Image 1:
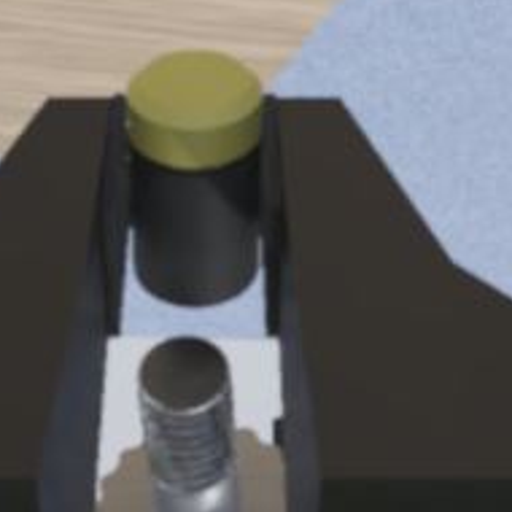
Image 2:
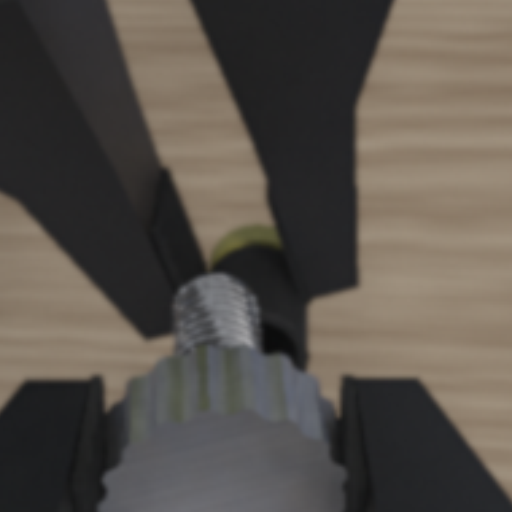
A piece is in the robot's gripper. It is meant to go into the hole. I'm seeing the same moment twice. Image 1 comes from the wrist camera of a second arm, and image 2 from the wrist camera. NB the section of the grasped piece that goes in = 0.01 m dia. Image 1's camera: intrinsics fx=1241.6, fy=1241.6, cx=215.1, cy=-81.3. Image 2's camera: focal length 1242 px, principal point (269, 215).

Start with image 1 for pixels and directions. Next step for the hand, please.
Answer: Tilt the piece's tail end 4° left and 5° towards the camera, pivoting on its tip. Shift the piece 1.5 mm right and 10.9 mm away from the camera. Then slide it straight in.
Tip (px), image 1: (183, 370)
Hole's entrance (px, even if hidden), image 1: (196, 265)
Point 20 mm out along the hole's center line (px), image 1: (197, 401)
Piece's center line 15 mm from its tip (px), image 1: (193, 465)
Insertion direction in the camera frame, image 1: [0.00, -0.90, -0.43]
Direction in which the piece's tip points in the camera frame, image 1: [-0.06, -0.86, -0.50]
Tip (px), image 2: (214, 307)
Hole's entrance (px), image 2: (253, 359)
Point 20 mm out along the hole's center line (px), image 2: (249, 463)
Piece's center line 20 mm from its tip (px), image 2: (220, 419)
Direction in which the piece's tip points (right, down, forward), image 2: [-0.07, -0.52, 0.85]
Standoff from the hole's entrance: 4.1 mm
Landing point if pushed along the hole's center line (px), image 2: (216, 289)
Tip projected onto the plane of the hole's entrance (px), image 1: (182, 340)
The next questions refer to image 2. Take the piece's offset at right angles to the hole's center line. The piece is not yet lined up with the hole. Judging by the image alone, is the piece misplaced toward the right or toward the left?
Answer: Toward the left
